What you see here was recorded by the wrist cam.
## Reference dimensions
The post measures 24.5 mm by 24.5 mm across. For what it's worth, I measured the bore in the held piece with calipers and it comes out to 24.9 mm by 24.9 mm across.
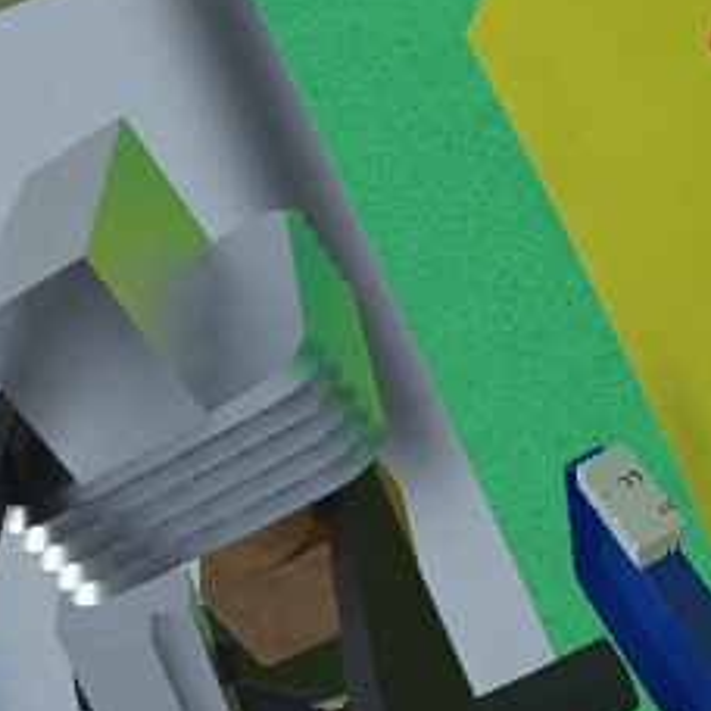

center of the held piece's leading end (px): x=334, y=574
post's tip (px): x=121, y=600
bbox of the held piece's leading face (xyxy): [255, 482, 426, 671]
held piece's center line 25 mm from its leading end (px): x=254, y=474
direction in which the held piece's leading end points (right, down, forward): [0.54, 0.80, 0.25]
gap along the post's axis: 5 mm
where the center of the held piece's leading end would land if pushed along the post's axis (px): x=339, y=593
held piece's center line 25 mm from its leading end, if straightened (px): x=302, y=457
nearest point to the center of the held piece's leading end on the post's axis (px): x=113, y=581
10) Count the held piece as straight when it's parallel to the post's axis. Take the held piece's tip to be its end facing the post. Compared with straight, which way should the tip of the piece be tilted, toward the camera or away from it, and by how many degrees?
Away from the camera, 4°
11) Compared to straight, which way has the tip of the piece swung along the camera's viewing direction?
Toward the camera
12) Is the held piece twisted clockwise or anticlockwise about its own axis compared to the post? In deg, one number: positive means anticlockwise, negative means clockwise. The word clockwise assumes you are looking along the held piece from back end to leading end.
-2
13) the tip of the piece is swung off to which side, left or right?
right
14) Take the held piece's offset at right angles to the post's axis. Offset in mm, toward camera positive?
17 mm
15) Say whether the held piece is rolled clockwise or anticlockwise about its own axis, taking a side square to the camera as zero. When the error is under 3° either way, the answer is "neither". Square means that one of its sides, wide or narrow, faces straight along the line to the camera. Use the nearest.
clockwise
